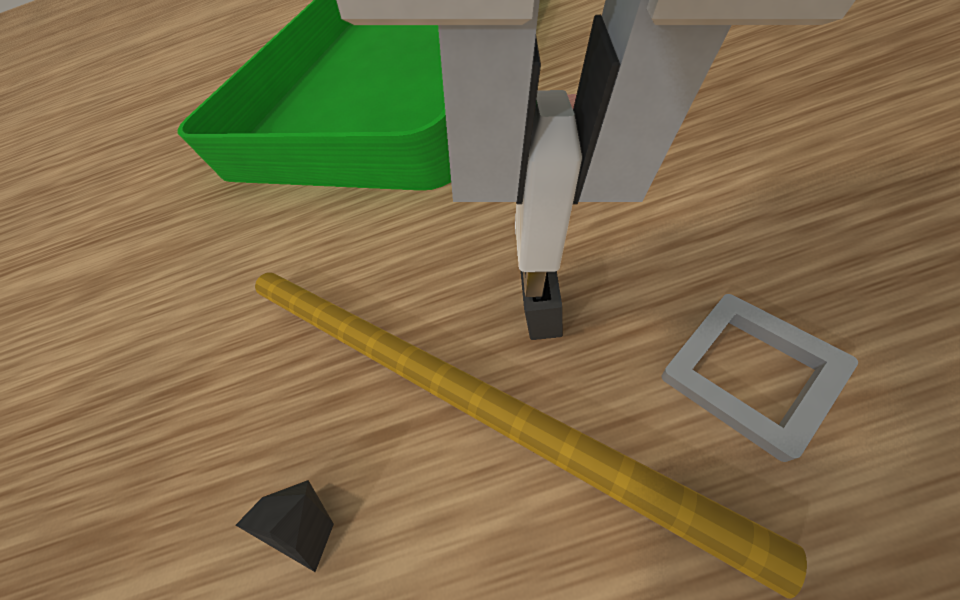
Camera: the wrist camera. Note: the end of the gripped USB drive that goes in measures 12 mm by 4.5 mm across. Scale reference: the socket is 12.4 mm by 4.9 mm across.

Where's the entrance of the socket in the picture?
[539, 282]

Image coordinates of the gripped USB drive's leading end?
[531, 280]

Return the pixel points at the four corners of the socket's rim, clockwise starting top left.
[528, 265], [546, 263], [551, 300], [532, 302]

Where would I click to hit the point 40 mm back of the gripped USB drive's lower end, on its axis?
[549, 134]

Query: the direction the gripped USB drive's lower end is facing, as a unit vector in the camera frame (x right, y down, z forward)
[0.02, 0.64, 0.77]

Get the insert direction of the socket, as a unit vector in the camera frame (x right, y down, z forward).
[0.20, 0.53, 0.83]

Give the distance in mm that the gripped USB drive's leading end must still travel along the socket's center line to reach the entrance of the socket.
1 mm

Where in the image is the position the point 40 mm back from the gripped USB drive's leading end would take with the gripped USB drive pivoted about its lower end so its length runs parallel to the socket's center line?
[513, 153]

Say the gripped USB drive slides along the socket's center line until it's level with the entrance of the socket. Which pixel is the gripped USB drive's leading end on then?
[532, 283]

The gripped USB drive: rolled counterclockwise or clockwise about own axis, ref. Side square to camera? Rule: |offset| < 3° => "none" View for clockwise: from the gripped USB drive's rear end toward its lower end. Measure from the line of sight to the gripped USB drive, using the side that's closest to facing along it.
counterclockwise

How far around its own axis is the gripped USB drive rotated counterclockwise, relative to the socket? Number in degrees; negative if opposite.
0

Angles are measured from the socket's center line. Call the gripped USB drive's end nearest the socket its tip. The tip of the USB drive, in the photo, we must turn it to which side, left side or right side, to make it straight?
right

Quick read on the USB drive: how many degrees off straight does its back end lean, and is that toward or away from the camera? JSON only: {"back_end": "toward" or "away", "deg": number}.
{"back_end": "away", "deg": 7}

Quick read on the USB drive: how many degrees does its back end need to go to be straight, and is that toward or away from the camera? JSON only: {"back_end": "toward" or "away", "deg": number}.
{"back_end": "toward", "deg": 7}
